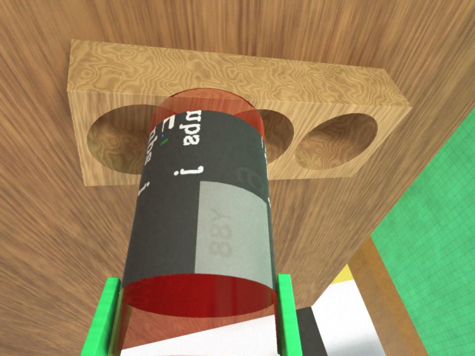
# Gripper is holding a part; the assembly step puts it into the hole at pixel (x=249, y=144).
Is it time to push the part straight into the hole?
Not yet. Tilt the part's tail end 12° right and 3° farther from the camera, pivoting on its leading end. Move the part 2.14 cm right and 4.53 cm farther from the camera. Then push it straight in.
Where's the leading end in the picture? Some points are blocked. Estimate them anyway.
(208, 129)
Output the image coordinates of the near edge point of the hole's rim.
(242, 111)
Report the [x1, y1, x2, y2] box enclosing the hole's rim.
[203, 109, 293, 172]
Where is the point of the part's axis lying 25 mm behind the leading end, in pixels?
(206, 166)
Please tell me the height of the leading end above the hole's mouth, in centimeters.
1.87
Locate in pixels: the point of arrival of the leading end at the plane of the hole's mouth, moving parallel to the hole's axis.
(202, 105)
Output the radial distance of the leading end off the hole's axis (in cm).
5.01
